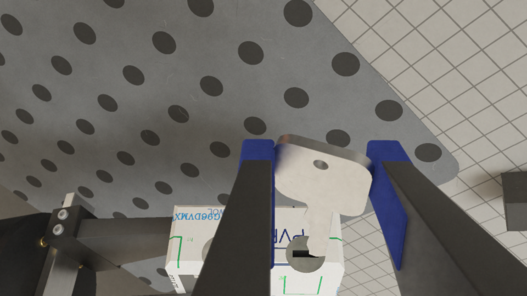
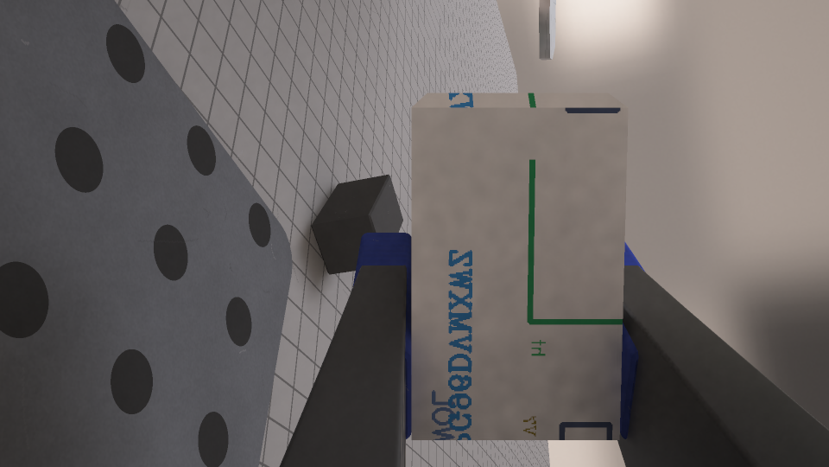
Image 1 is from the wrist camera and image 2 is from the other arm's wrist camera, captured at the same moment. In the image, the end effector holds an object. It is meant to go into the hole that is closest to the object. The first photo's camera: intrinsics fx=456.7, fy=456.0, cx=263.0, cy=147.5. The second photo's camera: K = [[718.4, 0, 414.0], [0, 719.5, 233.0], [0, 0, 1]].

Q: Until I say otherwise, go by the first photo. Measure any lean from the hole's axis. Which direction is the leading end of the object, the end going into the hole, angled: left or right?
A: right
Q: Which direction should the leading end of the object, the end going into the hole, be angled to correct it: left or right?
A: left
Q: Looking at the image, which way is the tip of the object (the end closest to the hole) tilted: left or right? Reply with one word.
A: right
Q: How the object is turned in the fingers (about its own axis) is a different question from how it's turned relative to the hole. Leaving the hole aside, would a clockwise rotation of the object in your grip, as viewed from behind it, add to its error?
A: Yes
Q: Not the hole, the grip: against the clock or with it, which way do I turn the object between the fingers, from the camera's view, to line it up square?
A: against
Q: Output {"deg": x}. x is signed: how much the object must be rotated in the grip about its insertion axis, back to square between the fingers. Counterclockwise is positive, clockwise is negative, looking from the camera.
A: {"deg": 21}
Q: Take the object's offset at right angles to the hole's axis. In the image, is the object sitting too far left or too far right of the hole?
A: Right
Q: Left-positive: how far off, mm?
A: -2.8 mm
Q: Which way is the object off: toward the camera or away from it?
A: Toward the camera, 4.3 mm.
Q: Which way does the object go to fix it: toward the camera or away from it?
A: Away from the camera, 4.3 mm.
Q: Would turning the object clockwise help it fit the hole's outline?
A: No.
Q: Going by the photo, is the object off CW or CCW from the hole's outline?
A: It's off 21° CW.
